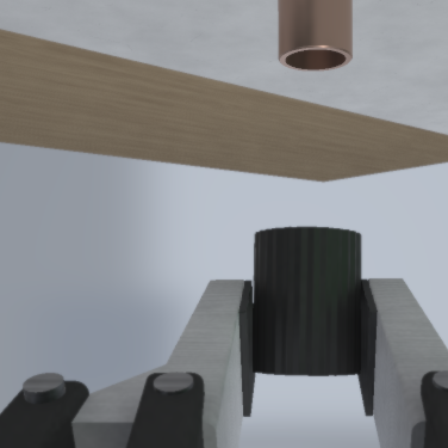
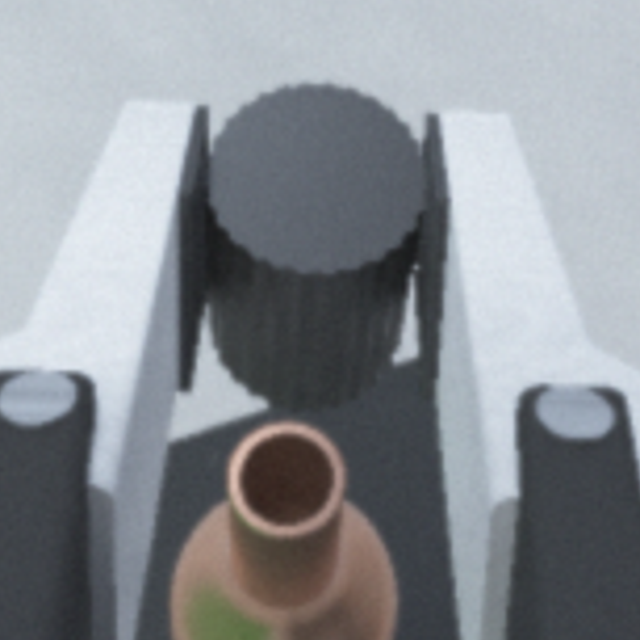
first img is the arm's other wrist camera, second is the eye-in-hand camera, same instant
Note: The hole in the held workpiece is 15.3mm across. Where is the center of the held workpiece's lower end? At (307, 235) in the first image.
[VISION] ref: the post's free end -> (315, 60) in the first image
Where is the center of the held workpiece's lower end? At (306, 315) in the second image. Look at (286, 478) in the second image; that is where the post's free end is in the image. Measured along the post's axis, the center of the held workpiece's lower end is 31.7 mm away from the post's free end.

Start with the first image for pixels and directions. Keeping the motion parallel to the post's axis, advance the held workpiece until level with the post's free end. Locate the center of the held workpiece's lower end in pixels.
(306, 60)
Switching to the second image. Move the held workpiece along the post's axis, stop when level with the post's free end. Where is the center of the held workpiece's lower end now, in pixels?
(300, 479)
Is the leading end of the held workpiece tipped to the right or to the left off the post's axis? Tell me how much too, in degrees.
1° left
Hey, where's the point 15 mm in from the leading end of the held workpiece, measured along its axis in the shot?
(312, 234)
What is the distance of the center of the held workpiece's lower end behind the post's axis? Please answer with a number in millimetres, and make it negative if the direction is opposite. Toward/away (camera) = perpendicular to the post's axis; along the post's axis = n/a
-0.1
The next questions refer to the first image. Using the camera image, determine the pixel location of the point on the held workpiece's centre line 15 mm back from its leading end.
(306, 317)
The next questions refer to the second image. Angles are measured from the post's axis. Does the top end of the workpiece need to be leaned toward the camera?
No
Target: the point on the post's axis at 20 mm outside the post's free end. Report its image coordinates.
(288, 379)
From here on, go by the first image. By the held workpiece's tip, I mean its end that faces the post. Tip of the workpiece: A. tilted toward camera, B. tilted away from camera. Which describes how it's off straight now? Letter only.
B
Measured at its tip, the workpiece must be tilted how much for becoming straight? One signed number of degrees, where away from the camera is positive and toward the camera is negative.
-5°
